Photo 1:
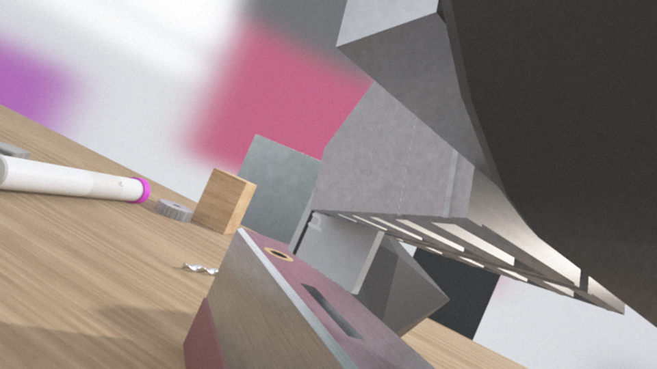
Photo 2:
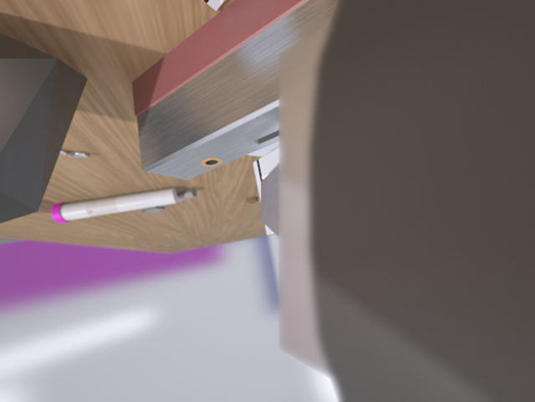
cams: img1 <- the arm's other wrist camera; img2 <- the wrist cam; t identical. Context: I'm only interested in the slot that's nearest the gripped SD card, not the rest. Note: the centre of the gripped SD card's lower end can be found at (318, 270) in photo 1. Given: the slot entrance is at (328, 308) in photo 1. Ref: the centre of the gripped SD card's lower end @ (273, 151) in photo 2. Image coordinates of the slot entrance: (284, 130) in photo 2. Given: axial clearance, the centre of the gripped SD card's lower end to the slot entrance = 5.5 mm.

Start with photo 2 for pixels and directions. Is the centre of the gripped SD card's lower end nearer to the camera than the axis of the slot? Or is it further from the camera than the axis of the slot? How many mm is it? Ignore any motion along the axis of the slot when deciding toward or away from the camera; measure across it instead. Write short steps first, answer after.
Photo 2: leading end at (273, 151), slot at (284, 130)
Photo 1: leading end at (318, 270), slot at (328, 308)
Let g be the gap along the axis, d the offset away from photo 2's camera, and s the offset to the right in photo 2
s ≈ -5.9 mm
In photo 2 it looks 6.8 mm out along the axis: 0.89 g + 0.45 d + 0.02 s = 6.8
In photo 1 it looks -5.5 mm across the axis (right is positive): -0.98 d + 0.22 s = -5.5
Solving: g = 5.6 mm, d = 4.3 mm
Answer: further, 4.3 mm

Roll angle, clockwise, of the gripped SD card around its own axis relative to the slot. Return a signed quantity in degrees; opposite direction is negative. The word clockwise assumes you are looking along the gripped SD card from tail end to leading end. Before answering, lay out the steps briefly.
Across its leading end, its midline runs from (254, 162) to (296, 137)
Matched to the slot, that would run from (249, 161) to (301, 140)
So it's rolled about 17° anticlockwise
Answer: -17

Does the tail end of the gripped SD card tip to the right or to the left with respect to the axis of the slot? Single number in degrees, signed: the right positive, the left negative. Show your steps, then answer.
Leading end at (273, 151)
10 mm back along its center line: (278, 174)
If it were straight, that would be at (278, 174)
The difference has a component of 0.0 px to the right
At about 2.52 px/mm, that's 0.0 / 2.52 = 0.0 mm
Its tail end leans asin(0.0 / 10) = 0° that way
Answer: 0

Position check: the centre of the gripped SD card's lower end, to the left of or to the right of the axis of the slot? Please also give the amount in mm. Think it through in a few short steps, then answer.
Leading end at (273, 151), slot at (284, 130)
Gap along the axis ≈ 5.5 mm
Pushed straight in, it lands at (271, 138)
Its miss has a component of 15.0 px to the left
Scale that way ≈ 2.52 px/mm
Offset = 15.0 / 2.52 = 6.0 mm
Answer: left, 6.0 mm

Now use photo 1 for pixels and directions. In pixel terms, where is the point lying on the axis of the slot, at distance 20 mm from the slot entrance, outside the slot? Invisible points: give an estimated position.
(366, 223)

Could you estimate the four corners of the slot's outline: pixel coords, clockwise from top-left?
(299, 282), (314, 287), (367, 341), (348, 336)

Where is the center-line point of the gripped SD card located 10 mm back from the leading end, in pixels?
(336, 230)

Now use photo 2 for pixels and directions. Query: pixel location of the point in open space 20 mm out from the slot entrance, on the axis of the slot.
(295, 179)

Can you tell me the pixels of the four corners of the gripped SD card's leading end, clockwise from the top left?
(252, 162), (294, 137), (298, 138), (256, 162)

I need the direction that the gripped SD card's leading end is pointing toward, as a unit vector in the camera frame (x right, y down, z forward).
[-0.19, -0.96, 0.19]

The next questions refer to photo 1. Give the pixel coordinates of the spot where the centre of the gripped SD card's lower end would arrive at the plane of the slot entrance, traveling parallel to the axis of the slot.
(309, 292)

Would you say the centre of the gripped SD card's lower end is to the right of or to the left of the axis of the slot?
left

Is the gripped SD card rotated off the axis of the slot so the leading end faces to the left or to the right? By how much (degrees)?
0 degrees

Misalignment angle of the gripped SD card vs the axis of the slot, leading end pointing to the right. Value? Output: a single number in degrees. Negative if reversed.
0

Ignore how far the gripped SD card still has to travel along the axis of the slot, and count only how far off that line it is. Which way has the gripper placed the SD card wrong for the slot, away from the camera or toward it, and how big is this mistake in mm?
Away from the camera, 5.0 mm.

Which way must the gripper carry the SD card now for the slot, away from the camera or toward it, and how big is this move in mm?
Toward the camera, 5.0 mm.
